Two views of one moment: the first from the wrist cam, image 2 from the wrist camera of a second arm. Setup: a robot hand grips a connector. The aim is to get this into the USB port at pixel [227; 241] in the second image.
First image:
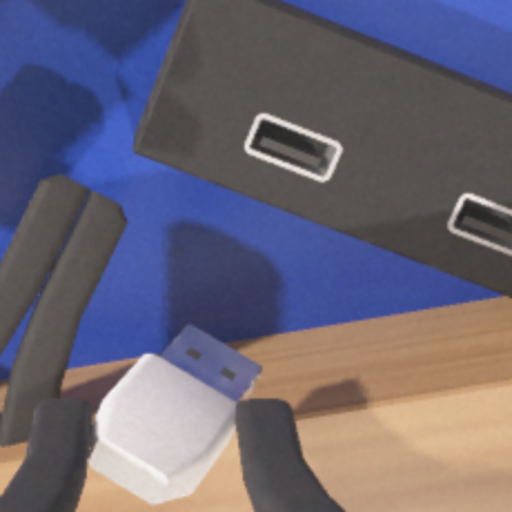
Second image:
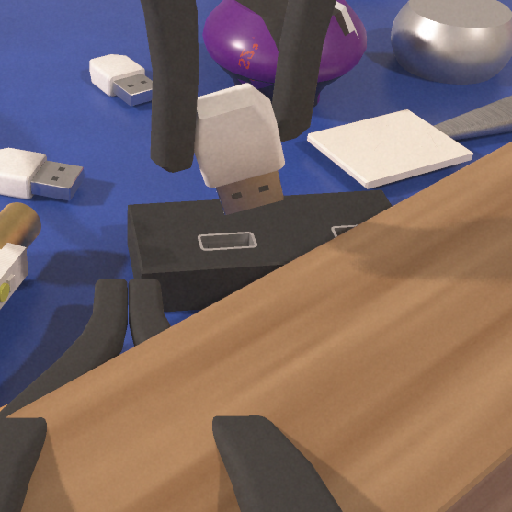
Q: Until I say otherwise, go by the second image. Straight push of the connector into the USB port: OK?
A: No. Tilt the connector's tail end 12.8° right and 23.0° to the far side, pivoting on its tip. Turn it 2.1° counterclockwise, as seen from its tail end. Move the connector 4.4 mm left and 25.2 mm to the far side. Then push it straight in.

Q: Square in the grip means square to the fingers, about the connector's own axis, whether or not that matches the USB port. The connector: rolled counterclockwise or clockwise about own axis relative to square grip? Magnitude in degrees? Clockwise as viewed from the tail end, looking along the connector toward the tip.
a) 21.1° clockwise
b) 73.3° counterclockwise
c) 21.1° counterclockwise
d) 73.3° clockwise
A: a
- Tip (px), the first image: [221, 356]
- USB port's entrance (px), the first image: [293, 147]
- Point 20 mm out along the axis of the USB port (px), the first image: [306, 177]
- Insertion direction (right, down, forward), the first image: [0.00, -0.32, 0.95]
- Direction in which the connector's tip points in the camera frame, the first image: [0.41, -0.45, 0.79]
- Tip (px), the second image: [252, 199]
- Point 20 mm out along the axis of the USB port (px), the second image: [234, 171]
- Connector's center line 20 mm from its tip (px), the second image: [235, 137]
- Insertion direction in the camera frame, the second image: [-0.01, 0.80, 0.60]
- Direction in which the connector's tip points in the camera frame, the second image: [0.28, 0.51, 0.81]
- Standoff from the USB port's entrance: 29.8 mm
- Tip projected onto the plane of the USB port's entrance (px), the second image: [238, 311]
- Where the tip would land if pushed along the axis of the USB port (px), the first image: [213, 291]

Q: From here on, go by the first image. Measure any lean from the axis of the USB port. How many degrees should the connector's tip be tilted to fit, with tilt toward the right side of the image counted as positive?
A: -24.1°
